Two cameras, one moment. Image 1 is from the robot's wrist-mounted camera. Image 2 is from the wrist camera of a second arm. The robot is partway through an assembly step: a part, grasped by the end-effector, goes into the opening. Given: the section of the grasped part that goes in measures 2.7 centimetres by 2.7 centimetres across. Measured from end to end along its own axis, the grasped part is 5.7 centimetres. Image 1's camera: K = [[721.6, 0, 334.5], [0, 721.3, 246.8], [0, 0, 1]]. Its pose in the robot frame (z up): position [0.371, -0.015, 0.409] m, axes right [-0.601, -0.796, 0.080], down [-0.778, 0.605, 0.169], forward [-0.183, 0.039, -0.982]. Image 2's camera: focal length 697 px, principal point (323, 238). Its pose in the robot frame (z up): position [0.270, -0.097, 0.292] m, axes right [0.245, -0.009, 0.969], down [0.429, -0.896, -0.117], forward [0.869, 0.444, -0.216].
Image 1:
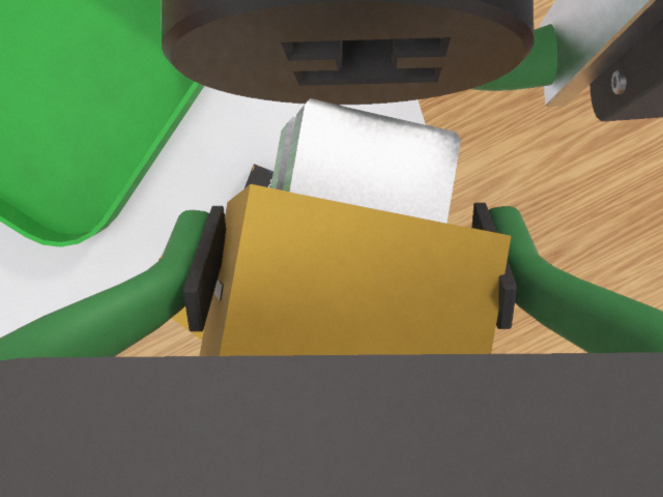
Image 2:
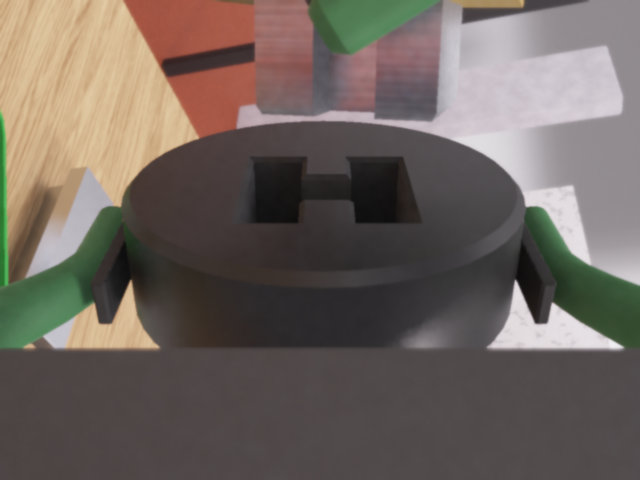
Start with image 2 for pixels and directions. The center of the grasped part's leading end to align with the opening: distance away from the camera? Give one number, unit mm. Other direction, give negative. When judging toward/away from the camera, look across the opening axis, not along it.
0

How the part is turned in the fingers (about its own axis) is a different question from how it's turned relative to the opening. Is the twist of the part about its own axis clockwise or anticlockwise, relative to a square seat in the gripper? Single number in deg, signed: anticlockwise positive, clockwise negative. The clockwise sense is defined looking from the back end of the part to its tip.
-14

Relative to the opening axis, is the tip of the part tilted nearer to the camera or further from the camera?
Nearer

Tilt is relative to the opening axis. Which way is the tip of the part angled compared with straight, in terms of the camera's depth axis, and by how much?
Toward the camera, 11°

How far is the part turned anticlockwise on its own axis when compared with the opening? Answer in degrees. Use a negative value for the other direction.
-16

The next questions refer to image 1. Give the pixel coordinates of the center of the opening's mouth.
(366, 64)

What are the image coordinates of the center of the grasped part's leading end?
(365, 127)

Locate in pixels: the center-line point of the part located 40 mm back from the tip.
(326, 344)

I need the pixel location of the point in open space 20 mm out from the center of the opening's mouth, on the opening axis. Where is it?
(367, 168)

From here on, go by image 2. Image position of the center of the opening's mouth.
(326, 186)

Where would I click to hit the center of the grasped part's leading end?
(363, 109)

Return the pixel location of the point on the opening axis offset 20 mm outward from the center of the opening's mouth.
(326, 69)

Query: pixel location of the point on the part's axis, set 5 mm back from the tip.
(364, 77)

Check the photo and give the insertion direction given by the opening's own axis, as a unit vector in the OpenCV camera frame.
[0.00, 0.89, 0.46]

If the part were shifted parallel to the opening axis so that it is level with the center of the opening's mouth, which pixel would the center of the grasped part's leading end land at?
(361, 185)

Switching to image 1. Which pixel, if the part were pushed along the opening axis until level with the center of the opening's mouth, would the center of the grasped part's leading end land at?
(364, 54)
